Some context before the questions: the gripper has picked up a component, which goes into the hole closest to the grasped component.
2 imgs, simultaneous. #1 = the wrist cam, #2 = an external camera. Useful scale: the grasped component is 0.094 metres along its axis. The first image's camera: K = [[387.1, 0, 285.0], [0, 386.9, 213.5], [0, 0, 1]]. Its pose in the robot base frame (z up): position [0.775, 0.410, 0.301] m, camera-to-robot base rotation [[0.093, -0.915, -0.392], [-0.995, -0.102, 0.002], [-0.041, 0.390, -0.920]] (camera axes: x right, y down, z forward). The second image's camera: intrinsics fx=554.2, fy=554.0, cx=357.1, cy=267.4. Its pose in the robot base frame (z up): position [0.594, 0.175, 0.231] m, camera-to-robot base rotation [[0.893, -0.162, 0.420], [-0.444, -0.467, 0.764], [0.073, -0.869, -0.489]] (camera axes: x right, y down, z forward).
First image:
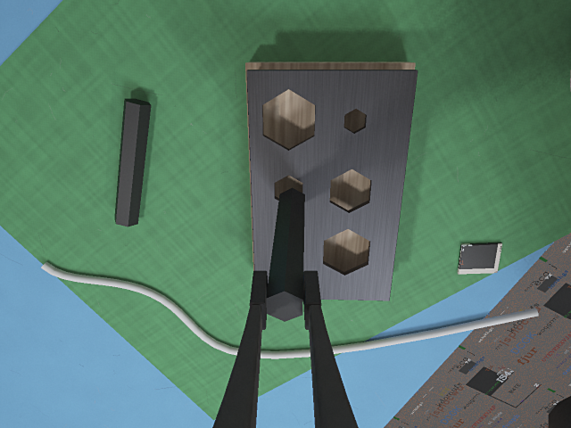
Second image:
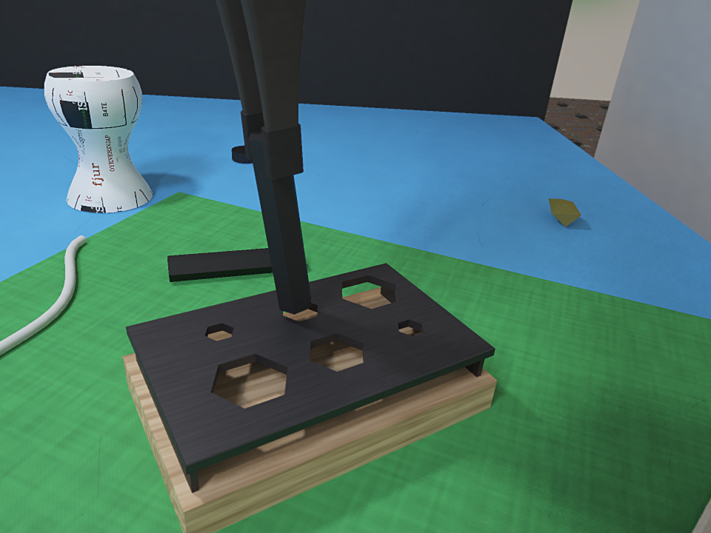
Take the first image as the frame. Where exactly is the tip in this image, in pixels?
(292, 200)
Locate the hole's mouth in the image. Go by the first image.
(288, 190)
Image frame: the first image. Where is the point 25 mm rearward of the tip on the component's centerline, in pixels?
(290, 221)
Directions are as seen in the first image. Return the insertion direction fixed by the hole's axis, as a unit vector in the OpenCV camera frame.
[0.04, -0.39, 0.92]
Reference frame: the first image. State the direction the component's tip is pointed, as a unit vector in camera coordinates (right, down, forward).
[0.05, -0.53, 0.85]
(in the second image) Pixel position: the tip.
(295, 303)
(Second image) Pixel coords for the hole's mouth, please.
(300, 310)
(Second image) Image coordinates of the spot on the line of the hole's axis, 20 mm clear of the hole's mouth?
(300, 278)
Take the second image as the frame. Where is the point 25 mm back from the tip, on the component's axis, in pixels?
(289, 264)
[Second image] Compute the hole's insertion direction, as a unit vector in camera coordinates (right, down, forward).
[-0.07, 0.87, 0.49]
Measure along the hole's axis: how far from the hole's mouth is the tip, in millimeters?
6.8 mm
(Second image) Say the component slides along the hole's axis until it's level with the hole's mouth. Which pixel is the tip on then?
(295, 314)
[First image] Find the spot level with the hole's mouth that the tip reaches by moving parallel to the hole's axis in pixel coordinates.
(292, 196)
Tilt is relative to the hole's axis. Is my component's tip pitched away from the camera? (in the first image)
No.
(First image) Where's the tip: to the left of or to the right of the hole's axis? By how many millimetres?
2.9 mm right
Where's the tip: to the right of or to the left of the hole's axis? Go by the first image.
Right
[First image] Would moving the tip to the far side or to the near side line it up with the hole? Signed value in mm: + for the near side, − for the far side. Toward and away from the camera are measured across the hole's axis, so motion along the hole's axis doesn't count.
3.9
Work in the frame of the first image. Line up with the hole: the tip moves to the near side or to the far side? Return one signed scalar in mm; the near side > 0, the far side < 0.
3.9
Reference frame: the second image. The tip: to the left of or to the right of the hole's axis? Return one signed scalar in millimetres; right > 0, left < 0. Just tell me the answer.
-2.5
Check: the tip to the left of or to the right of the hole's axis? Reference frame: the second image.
Left
